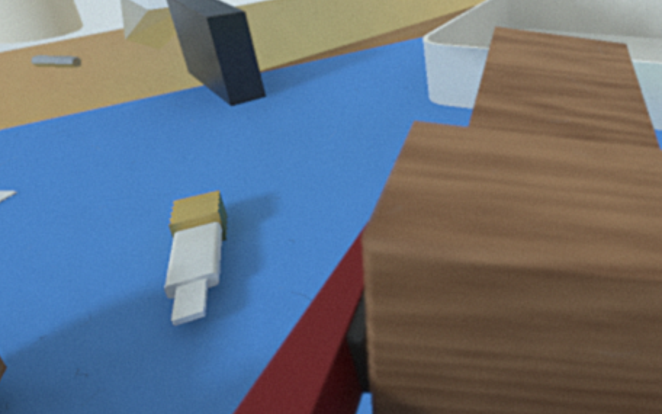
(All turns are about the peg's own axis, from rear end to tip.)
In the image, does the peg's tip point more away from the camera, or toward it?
Away
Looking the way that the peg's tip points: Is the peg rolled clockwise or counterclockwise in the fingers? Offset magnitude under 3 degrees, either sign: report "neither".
Clockwise
